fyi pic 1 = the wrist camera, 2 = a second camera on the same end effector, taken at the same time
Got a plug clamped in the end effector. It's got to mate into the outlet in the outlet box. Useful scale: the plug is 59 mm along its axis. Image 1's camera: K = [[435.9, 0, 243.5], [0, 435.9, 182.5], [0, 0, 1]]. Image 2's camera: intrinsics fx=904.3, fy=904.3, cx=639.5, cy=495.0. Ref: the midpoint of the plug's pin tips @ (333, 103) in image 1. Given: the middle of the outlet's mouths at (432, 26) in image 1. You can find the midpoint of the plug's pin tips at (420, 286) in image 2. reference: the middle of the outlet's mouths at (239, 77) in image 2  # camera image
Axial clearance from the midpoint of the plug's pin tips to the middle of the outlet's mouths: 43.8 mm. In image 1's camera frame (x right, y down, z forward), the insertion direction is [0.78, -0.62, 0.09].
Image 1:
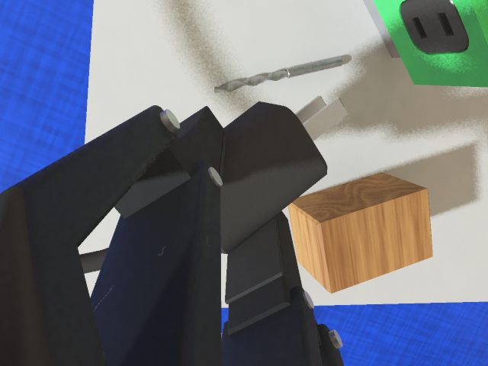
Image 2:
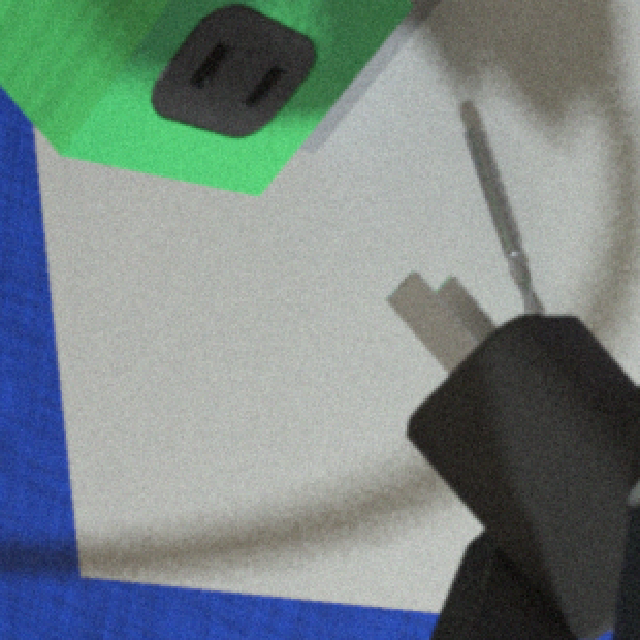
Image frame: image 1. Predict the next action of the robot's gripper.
It's lined up and straight, so guide it straight in.
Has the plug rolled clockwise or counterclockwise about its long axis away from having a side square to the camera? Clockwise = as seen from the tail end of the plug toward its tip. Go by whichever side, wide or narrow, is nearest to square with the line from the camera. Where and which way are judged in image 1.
clockwise
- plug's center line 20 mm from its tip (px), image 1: (286, 140)
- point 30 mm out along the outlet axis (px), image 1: (365, 78)
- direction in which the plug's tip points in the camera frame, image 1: [0.78, -0.61, 0.09]
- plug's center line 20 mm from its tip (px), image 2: (504, 383)
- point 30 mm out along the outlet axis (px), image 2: (362, 220)
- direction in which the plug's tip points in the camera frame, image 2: [-0.65, -0.76, 0.02]
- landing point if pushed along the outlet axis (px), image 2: (240, 76)
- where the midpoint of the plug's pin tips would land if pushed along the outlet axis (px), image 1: (431, 26)
